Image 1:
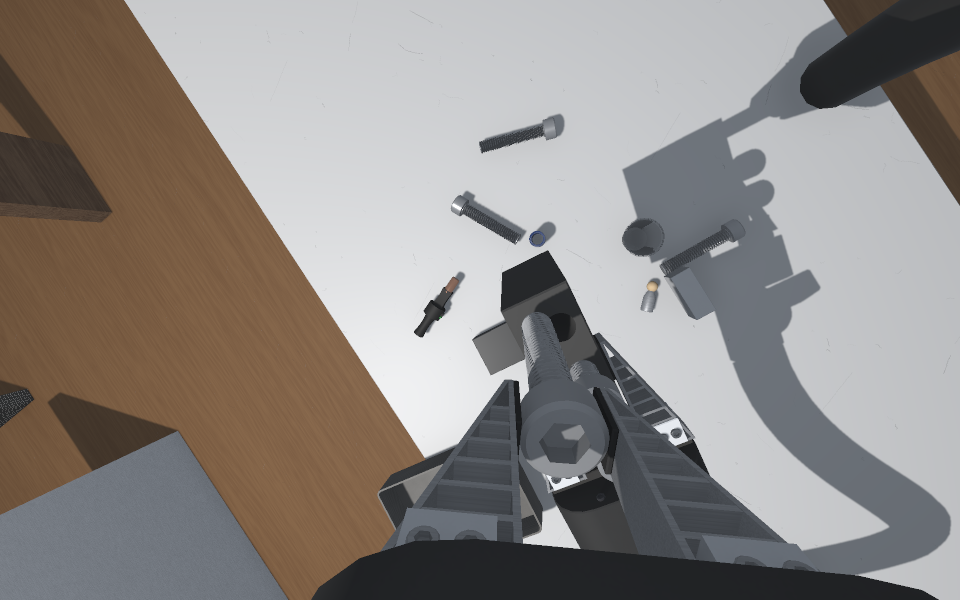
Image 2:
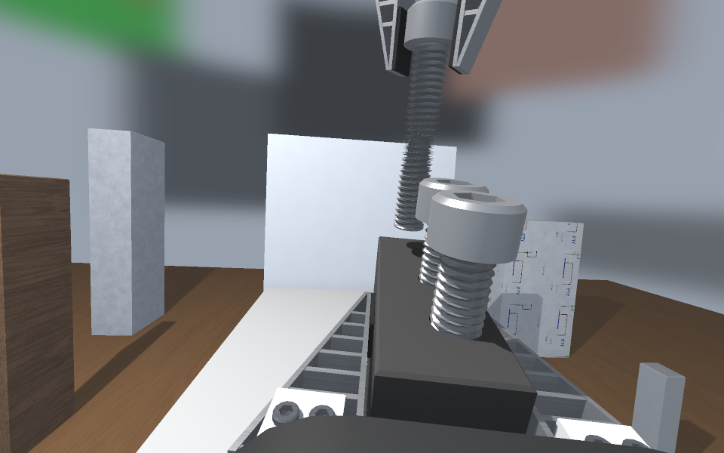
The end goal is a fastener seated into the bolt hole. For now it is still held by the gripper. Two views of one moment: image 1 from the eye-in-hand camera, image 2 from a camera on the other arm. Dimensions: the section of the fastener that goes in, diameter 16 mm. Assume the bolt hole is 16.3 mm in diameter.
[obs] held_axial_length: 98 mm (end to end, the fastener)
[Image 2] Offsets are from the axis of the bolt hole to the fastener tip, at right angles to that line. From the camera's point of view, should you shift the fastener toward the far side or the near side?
The near side
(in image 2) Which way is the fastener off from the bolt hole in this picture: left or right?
left
